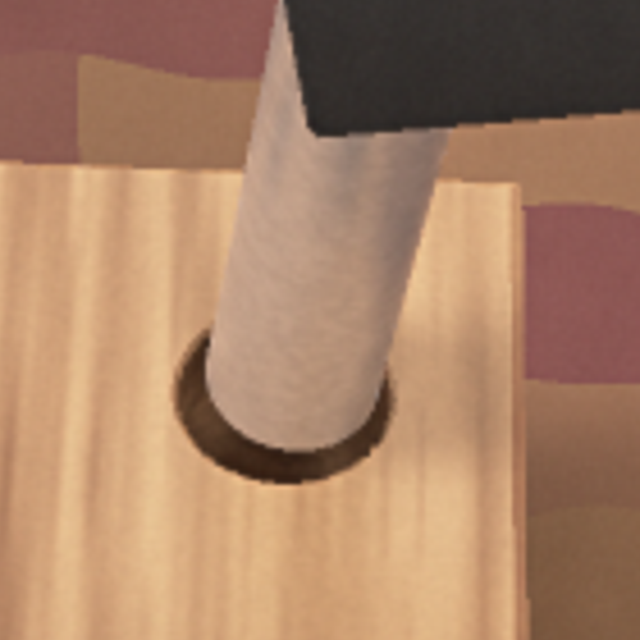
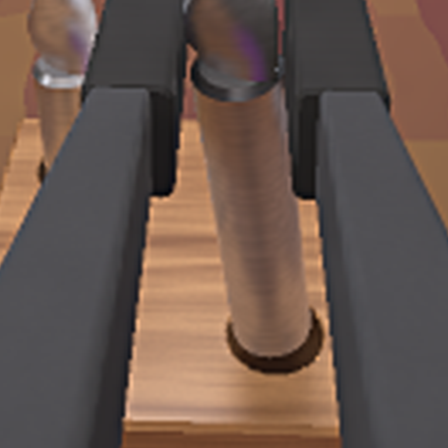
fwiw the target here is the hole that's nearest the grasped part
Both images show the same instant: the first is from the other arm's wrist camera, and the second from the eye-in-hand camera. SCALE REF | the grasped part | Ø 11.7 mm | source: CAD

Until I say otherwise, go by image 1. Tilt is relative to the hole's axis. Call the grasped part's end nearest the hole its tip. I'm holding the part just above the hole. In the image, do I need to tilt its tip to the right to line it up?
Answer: Yes

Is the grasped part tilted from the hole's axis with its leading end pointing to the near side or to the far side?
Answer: far side

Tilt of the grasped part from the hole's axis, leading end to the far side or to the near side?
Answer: far side
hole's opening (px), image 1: [284, 393]
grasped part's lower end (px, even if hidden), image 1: [290, 384]
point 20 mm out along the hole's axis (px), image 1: [294, 205]
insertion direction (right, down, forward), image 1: [-0.04, 0.58, 0.81]
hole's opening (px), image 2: [275, 332]
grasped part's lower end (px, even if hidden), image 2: [271, 326]
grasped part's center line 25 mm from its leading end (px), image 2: [256, 214]
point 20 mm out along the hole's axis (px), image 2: [275, 235]
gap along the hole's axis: 2 mm
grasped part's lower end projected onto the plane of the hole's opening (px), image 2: [271, 334]
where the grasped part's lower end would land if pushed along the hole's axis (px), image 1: [289, 399]
